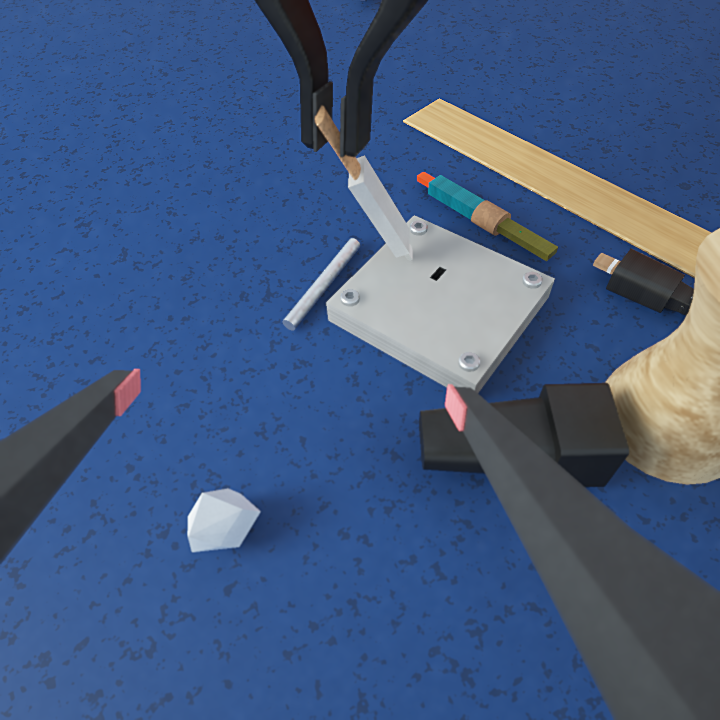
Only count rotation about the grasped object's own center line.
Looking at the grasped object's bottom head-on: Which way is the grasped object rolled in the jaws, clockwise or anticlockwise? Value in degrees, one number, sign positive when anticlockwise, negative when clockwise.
-20.4

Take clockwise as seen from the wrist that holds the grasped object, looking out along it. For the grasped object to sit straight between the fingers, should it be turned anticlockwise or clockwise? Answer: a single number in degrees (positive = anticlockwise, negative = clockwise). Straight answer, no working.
-20.4

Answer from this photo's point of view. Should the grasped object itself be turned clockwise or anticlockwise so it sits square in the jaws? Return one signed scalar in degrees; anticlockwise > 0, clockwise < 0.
-20.4
